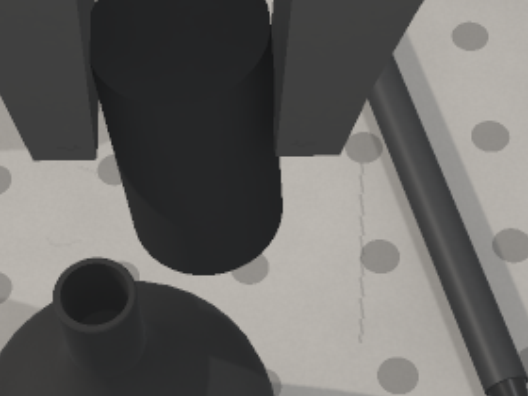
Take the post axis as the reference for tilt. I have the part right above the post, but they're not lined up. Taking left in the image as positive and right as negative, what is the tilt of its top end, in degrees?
3°
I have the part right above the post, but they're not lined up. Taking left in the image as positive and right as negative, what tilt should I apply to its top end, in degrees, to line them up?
-3°
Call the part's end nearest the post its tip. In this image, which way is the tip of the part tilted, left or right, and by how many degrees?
Right, 3 degrees
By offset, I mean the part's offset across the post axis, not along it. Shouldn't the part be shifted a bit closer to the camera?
No
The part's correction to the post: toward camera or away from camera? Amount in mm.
Away from camera, 4.6 mm.
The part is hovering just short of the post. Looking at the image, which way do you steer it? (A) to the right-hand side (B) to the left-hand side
B
